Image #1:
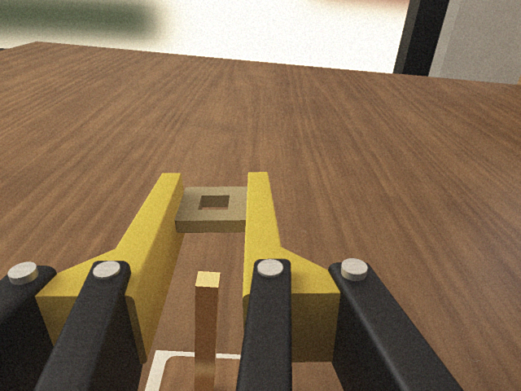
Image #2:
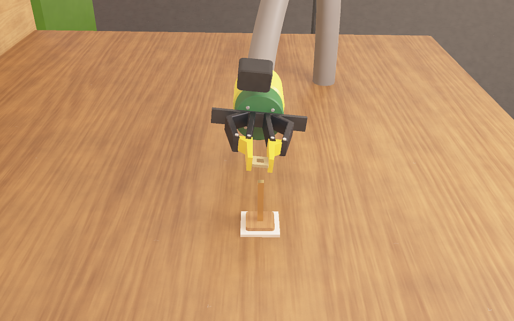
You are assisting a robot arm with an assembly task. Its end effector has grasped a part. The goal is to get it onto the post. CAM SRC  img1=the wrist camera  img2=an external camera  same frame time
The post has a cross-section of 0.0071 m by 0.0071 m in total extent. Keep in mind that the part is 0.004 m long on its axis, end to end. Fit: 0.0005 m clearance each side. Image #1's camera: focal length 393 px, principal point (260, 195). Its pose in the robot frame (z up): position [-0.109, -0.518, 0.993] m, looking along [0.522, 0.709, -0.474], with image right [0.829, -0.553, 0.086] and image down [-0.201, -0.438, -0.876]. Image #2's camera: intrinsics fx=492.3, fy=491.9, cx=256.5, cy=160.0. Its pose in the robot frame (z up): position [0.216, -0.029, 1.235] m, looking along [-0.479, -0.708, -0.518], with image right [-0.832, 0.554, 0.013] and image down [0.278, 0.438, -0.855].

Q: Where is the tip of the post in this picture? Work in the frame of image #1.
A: (208, 279)
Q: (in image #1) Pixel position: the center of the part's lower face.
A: (215, 214)
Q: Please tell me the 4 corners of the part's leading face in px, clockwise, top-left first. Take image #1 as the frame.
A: (187, 198), (249, 198), (247, 232), (175, 233)
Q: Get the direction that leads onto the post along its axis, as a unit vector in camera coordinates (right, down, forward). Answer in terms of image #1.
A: [-0.09, 0.88, 0.47]
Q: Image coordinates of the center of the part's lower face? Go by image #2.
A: (259, 163)
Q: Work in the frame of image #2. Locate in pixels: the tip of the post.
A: (260, 181)
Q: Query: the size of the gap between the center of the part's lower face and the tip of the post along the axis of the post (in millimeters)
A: 24.5
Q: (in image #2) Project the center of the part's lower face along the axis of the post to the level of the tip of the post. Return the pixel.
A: (259, 181)
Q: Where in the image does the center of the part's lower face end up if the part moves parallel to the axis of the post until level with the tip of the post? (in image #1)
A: (212, 280)
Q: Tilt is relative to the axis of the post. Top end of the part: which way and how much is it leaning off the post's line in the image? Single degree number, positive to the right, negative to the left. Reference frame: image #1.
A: -5°
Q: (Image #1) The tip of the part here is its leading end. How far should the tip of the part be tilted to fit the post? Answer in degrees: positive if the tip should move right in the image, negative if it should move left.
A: -5°
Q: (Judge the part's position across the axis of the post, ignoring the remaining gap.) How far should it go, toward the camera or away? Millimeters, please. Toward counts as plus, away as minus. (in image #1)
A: -0.8 mm
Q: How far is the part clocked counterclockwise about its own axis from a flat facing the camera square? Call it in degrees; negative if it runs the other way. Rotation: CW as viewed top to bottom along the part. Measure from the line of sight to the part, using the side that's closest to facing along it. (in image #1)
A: -8
